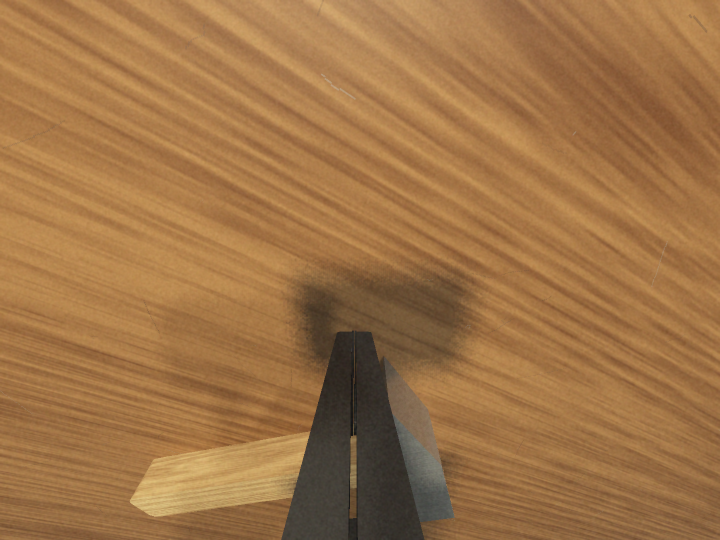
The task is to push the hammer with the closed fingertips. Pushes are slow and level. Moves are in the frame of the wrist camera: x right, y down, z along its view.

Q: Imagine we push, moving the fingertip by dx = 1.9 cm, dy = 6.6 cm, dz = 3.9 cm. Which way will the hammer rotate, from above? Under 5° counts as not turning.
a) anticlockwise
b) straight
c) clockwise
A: c

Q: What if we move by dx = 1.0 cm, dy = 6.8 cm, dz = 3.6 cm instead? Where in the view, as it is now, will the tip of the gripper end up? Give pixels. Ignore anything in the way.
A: [373, 443]
